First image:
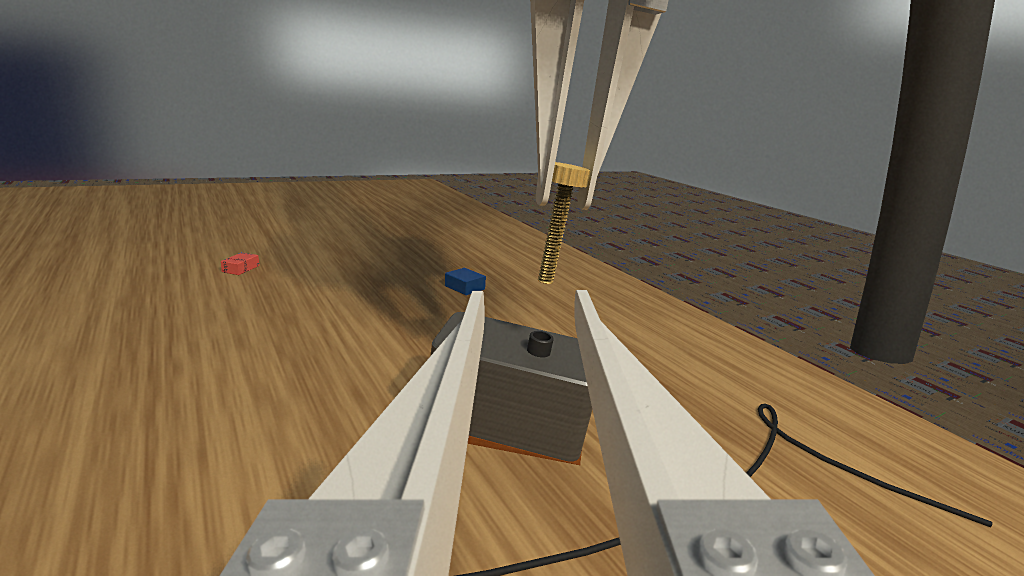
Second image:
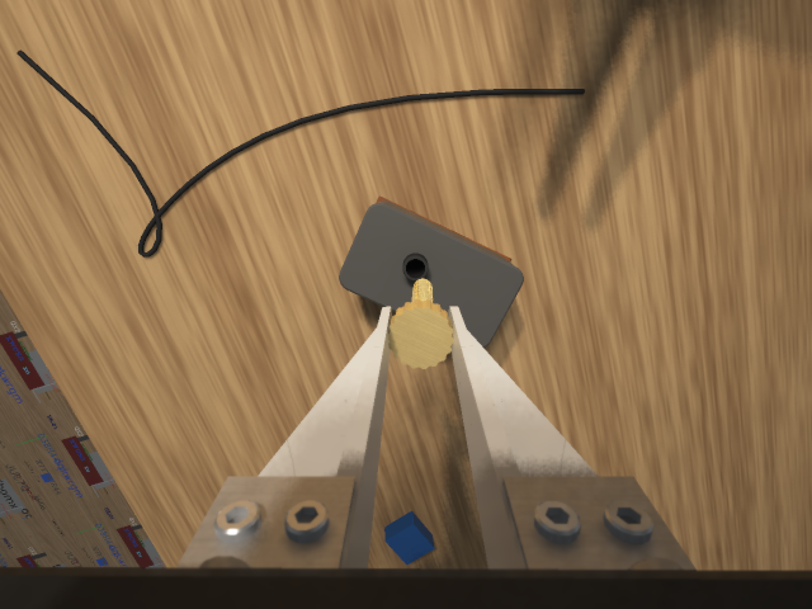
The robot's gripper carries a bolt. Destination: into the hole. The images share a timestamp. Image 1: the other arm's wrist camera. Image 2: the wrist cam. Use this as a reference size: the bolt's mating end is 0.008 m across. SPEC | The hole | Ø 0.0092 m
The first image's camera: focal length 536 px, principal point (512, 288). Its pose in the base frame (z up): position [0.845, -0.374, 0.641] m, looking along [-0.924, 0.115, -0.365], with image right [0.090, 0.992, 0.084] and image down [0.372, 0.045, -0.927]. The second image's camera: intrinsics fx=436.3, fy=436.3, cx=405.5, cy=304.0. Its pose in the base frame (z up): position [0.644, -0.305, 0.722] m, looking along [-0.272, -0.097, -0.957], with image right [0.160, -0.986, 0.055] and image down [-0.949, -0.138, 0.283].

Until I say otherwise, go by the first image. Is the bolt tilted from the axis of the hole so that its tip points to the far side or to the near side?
Near side
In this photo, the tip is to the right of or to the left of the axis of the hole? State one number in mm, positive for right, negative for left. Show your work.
Tip at (545, 281), hole at (541, 336)
Gap along the axis ≈ 28.6 mm
Pushed straight in, it lands at (534, 333)
Its miss has a component of 7.6 px left
Scale that way ≈ 1.98 px/mm
Offset = 7.6 / 1.98 = 3.8 mm
Final answer: -3.8
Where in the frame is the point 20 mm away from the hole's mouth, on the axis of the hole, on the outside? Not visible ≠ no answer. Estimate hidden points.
(549, 300)
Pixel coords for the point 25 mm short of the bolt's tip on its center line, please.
(555, 232)
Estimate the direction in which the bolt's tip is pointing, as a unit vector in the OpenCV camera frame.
[-0.18, 0.93, 0.32]
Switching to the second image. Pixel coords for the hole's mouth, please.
(415, 268)
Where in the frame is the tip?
(422, 287)
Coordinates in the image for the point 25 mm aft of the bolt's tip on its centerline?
(422, 306)
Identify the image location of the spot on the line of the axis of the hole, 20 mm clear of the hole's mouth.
(415, 276)
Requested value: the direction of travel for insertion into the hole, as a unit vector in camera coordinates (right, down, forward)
[0.02, -0.25, 0.97]
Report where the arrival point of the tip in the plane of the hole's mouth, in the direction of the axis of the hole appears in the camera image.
(421, 274)
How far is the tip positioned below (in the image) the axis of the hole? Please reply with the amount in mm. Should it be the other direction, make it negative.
2.9
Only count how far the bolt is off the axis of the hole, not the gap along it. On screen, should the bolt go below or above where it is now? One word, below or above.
above
